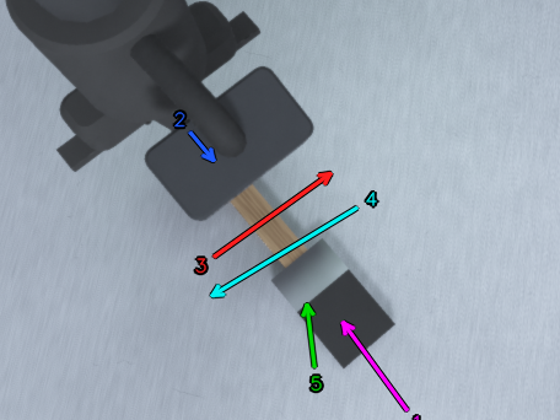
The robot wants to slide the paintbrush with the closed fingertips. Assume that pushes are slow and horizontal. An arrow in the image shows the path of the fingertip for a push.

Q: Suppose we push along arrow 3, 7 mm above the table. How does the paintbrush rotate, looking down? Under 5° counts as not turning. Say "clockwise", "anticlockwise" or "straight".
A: clockwise

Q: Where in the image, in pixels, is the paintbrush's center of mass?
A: (300, 264)

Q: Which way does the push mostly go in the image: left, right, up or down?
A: right

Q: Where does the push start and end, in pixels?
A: From (214, 256) to (330, 173)
